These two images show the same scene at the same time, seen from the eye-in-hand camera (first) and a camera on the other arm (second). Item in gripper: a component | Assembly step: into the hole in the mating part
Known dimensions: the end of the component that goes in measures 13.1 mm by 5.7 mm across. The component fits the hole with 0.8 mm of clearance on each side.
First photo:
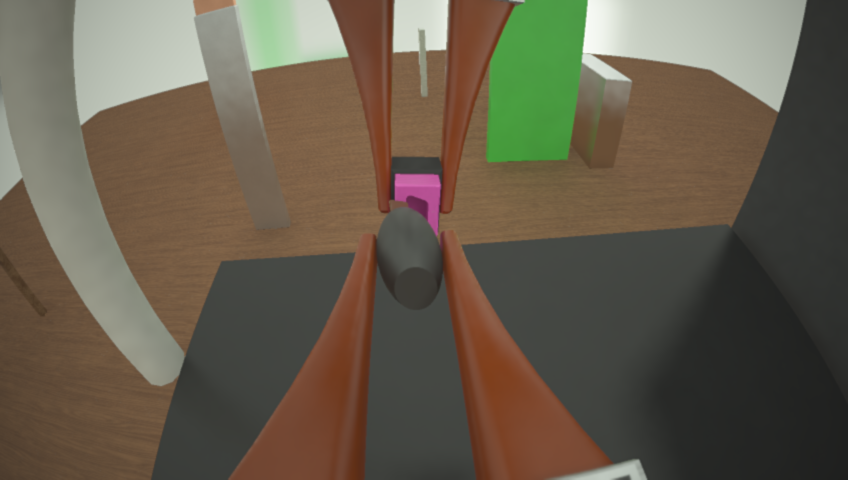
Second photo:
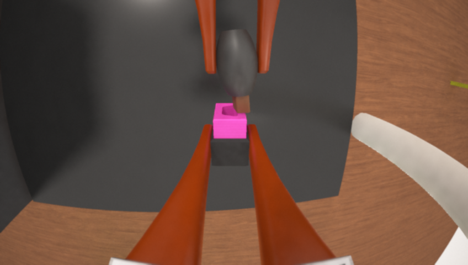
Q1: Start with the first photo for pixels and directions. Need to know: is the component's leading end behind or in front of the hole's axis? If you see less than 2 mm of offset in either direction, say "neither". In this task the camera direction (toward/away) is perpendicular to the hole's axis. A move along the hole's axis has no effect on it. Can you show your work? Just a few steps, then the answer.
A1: The first photo: tip at [401, 215], hole at [416, 215]
The second photo: tip at [240, 109], hole at [229, 110]
Let g be the gap along the axis, d the offset away from the first photo's camera, and s the offset to the right in the first photo
s ≈ -5.1 mm
In the first photo it looks -0.7 mm out along the axis: 0.47 g + 0.88 d + 0.04 s = -0.7
In the second photo it looks 0.4 mm out along the axis: 0.93 g + 0.36 d - 0.02 s = 0.4
Solving: g = 0.7 mm, d = -0.9 mm
Answer: neither

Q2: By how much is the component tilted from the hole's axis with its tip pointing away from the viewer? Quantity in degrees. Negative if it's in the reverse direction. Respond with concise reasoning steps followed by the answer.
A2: If it were straight, the component would be seen about 28° from end-on
It's seen about 31° from end-on
Its tail end leans 31 - 28 = 3° away from the viewer, so its tip points toward the viewer
Answer: -3

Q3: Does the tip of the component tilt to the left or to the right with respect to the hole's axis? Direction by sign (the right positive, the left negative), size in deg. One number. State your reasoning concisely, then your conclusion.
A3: Tip at [401, 215]
30 mm back along its center line: [412, 273]
If it were straight, that would be at [401, 269]
The difference has a component of 11.0 px to the right
At about 3.84 px/mm, that's 11.0 / 3.84 = 2.9 mm
Its tail end leans asin(2.9 / 30) = 6° that way, so its tip points to the left
Answer: -6

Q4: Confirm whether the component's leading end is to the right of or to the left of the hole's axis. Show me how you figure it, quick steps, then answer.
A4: Tip at [401, 215], hole at [416, 215]
Gap along the axis ≈ 0.7 mm
Pushed straight in, it lands at [401, 214]
Its miss has a component of 15.8 px to the left
Scale that way ≈ 3.06 px/mm
Offset = 15.8 / 3.06 = 5.2 mm
Answer: left

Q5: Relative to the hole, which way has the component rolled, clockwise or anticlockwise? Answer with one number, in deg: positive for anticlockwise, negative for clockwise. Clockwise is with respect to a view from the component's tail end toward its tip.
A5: 11

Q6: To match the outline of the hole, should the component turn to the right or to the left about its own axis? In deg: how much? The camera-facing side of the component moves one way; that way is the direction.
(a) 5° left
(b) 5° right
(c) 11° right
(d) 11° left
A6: c

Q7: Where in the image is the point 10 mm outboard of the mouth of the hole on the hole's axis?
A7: [418, 231]

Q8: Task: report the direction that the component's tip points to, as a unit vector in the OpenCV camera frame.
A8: [-0.15, -0.56, 0.81]

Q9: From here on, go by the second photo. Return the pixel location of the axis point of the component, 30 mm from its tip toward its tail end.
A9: [234, 44]

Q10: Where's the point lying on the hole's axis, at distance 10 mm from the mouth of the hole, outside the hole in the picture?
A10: [229, 89]

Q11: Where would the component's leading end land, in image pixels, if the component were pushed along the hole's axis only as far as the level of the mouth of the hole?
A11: [240, 110]
